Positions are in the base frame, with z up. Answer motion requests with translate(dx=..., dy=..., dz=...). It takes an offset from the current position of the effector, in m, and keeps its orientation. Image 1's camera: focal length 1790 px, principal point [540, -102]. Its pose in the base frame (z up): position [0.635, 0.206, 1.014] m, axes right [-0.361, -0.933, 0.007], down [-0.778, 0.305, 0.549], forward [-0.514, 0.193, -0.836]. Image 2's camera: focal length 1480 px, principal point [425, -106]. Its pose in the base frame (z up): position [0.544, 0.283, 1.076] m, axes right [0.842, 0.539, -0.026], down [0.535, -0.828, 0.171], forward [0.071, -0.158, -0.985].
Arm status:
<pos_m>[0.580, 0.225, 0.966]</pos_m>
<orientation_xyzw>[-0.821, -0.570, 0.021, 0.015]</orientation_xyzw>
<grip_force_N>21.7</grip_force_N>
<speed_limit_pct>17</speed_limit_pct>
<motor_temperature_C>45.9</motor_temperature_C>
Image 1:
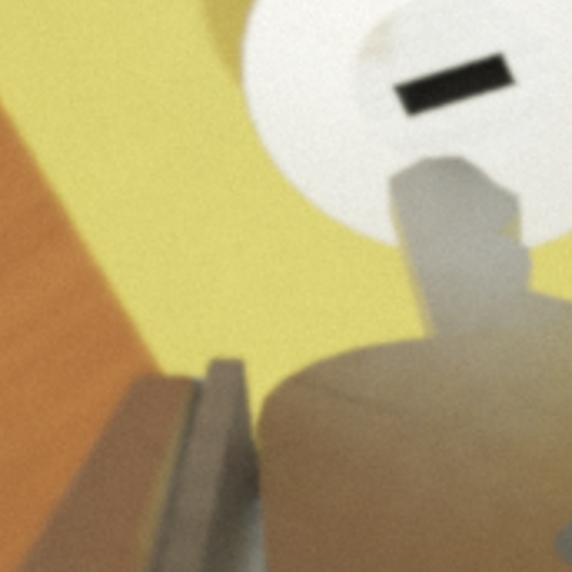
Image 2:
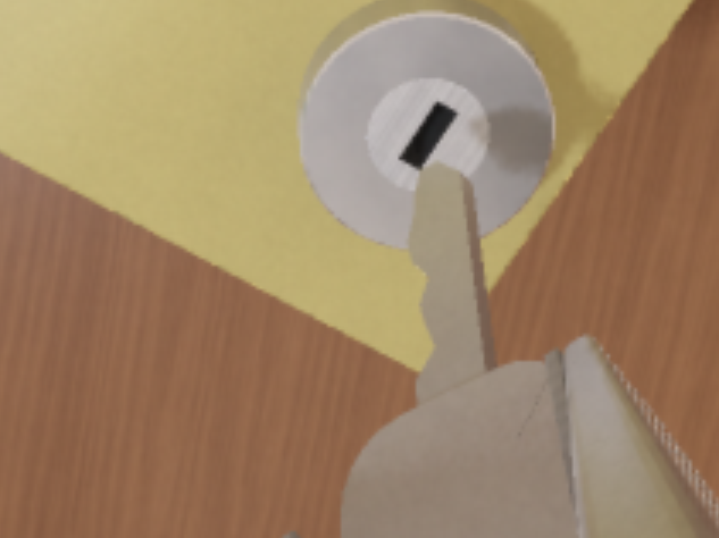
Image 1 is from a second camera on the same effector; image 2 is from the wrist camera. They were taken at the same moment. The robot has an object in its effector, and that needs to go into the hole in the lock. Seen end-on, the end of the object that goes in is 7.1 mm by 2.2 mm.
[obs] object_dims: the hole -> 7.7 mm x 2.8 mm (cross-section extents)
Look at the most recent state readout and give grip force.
21.7 N
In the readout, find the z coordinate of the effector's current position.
0.966 m
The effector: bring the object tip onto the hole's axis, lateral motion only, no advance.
translate(dx=0.000, dy=0.000, dz=0.000)
